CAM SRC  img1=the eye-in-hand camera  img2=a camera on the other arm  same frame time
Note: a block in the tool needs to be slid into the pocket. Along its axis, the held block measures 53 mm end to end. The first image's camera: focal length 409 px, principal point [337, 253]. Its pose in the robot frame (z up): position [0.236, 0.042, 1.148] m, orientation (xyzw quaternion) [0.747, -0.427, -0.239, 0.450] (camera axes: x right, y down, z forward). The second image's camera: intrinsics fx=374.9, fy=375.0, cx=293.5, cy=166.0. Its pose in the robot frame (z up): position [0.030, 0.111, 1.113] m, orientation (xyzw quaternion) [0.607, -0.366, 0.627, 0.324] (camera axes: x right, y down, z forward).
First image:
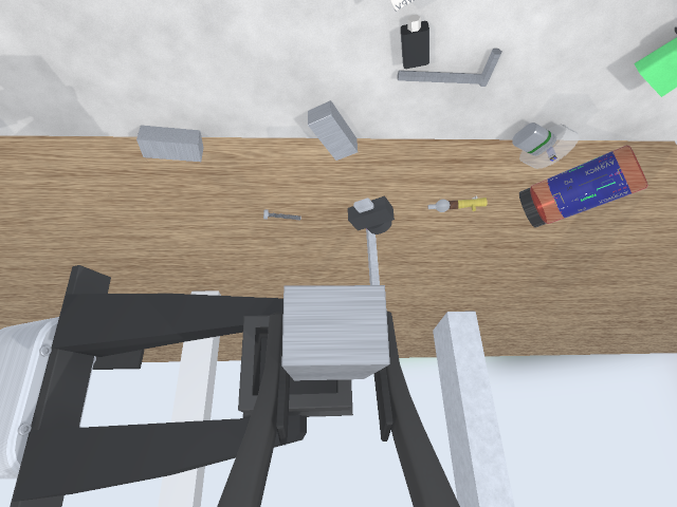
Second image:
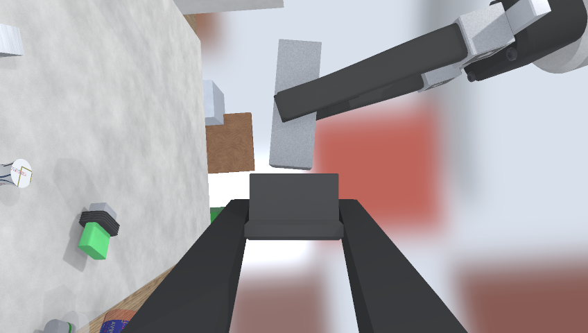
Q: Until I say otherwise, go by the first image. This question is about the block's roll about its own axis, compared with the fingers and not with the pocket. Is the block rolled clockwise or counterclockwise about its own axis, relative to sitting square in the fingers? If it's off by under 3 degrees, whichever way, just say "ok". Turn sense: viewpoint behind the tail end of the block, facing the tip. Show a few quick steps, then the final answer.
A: Across its tip, its midline runs from [294, 353] to [362, 352]
Square in the fingers, that would run from [294, 353] to [362, 351]
So it's rolled about 0°
Answer: ok
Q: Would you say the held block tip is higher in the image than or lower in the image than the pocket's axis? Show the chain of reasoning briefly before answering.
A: Tip at [328, 352], pocket at [295, 359]
Gap along the axis ≈ 2.8 mm
Pushed straight in, it lands at [328, 354]
Its miss has a component of 5.0 px up in the image
Scale that way ≈ 2.91 px/mm
Offset = 5.0 / 2.91 = 1.7 mm
Answer: Higher
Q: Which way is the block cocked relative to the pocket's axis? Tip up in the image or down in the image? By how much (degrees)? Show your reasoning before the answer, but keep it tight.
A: Tip at [328, 352]
50 mm back along its center line: [335, 326]
If it were straight, that would be at [331, 309]
The difference has a component of 16.1 px down in the image
At about 4.21 px/mm, that's 16.1 / 4.21 = 3.8 mm
Its tail end leans asin(3.8 / 50) = 4° that way, so its tip points up in the image
Answer: 4 degrees up
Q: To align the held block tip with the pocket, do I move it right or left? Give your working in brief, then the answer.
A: Tip at [328, 352], pocket at [295, 359]
Gap along the axis ≈ 2.8 mm
Pushed straight in, it lands at [328, 354]
Its miss has a component of 33.0 px right
Scale that way ≈ 2.87 px/mm
Offset = 33.0 / 2.87 = 11.5 mm
Answer: Left
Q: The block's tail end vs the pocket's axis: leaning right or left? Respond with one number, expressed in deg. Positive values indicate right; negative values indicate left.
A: 1
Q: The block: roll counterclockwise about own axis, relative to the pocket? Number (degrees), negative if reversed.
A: 0
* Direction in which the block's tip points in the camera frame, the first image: [-0.05, 0.35, 0.94]
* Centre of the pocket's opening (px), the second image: [294, 173]
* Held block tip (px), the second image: [290, 167]
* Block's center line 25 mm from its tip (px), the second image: [295, 111]
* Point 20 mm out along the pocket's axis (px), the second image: [294, 125]
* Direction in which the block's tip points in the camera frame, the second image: [-0.08, 1.00, -0.05]
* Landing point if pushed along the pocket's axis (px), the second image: [290, 174]
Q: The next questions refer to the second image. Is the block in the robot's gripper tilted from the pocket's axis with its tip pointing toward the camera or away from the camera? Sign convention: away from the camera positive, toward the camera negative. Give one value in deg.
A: -1
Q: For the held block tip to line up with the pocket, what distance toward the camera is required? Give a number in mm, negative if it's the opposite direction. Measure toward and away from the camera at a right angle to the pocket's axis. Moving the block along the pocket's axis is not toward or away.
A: 11.5
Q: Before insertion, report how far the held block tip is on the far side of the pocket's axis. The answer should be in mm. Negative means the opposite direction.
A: 11.5
